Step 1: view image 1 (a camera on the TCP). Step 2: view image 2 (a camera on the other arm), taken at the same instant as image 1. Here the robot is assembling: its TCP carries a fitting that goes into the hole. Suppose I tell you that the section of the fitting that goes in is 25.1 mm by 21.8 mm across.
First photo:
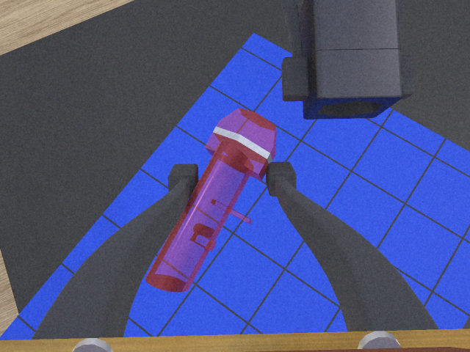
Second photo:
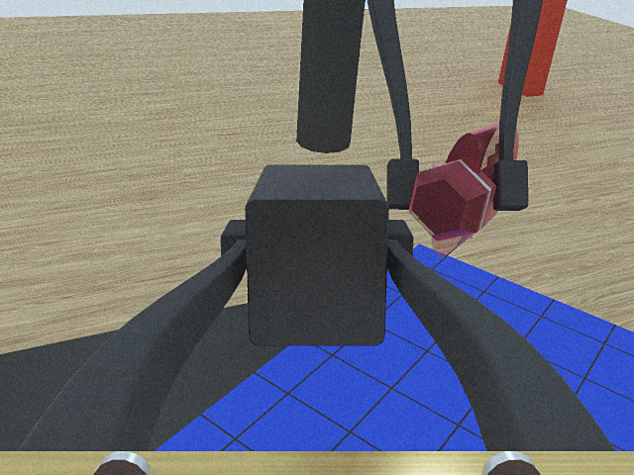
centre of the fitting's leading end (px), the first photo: [258, 119]
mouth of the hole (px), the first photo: [349, 109]
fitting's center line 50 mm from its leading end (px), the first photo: [192, 240]
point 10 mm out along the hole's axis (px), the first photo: [350, 135]
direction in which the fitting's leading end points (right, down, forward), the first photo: [0.47, -0.87, 0.10]
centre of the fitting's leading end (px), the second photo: [437, 207]
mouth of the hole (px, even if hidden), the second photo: [316, 223]
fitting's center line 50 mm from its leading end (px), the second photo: [484, 179]
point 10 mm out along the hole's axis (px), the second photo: [316, 214]
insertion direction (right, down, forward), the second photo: [0.00, 0.27, -0.96]
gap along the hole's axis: 4.2 mm
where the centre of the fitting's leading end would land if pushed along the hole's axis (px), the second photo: [440, 211]
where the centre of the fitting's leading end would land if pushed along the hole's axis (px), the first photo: [257, 108]
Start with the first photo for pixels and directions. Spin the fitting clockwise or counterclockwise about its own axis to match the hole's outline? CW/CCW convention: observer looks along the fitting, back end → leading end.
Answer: clockwise
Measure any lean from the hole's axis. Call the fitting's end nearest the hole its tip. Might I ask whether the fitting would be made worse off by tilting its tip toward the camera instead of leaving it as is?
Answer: No
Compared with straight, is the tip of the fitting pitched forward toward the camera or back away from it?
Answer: The tip is pitched back away from the camera.
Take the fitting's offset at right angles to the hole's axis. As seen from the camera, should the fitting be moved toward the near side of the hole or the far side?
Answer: far
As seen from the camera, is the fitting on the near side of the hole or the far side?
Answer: near
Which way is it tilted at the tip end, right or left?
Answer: right
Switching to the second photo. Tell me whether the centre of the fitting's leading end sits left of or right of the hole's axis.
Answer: right
